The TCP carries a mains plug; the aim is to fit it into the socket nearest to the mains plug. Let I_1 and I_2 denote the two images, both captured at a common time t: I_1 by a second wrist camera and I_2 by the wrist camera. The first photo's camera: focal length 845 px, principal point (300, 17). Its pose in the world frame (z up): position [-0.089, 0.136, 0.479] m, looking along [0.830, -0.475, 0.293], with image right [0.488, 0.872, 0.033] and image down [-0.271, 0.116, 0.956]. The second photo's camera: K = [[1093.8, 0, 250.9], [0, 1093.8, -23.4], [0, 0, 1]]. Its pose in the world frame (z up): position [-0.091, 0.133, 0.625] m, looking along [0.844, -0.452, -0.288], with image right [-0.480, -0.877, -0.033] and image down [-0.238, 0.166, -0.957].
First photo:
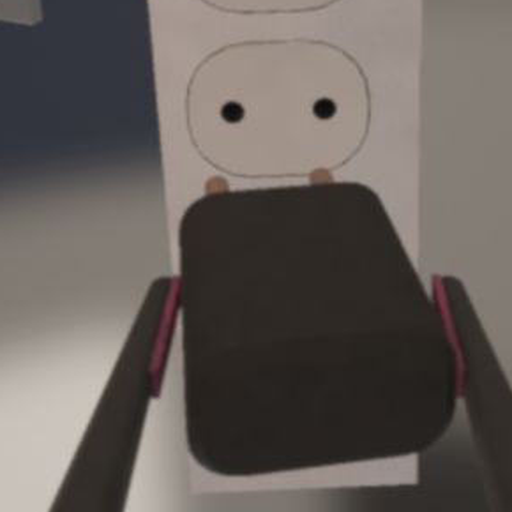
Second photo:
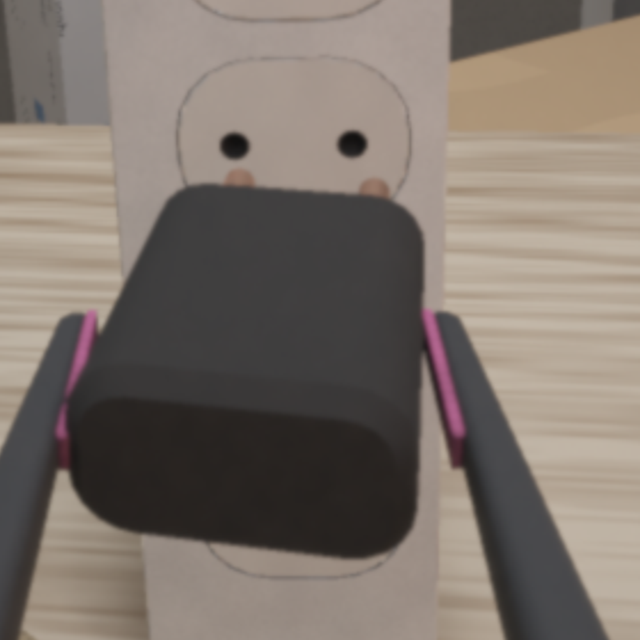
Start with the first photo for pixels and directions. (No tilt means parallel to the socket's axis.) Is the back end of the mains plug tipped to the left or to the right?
right
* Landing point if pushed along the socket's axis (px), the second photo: (304, 120)
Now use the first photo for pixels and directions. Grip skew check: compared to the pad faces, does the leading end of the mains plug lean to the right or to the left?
Left
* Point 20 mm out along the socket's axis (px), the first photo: (278, 153)
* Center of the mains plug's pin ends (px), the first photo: (268, 180)
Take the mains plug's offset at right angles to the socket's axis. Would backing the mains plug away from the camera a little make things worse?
Yes
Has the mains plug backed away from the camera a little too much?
Yes
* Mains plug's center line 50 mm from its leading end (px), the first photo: (315, 368)
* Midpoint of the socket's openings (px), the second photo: (293, 145)
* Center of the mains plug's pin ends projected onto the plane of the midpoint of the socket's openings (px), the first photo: (270, 130)
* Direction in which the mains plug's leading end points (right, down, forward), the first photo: [-0.15, -0.30, 0.94]
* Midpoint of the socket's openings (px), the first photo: (278, 110)
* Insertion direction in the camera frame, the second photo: [0.03, -0.29, 0.96]
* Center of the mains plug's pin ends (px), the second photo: (307, 185)
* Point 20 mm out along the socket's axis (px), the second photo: (294, 205)
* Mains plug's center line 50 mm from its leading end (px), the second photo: (248, 419)
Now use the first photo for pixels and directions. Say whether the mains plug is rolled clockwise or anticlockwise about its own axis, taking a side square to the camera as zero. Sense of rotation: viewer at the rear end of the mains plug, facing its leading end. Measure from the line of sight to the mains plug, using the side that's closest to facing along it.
Clockwise
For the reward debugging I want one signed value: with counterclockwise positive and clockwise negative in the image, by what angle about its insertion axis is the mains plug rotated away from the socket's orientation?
-1.5°
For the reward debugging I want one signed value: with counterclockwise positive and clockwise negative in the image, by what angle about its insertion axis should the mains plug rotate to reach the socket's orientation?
1.5°
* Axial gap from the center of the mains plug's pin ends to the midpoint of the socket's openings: 22.1 mm
